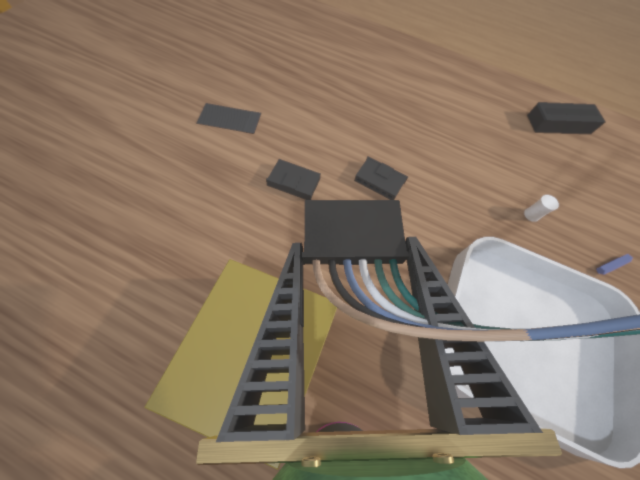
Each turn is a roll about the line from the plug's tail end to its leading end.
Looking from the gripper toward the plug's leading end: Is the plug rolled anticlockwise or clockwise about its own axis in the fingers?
clockwise
